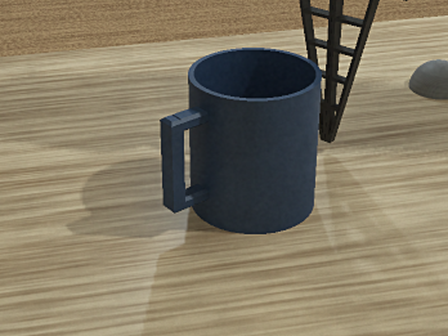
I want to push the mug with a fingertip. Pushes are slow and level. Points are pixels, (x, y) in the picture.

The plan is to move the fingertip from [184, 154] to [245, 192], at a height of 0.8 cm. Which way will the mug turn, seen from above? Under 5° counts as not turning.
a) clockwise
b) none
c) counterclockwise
b
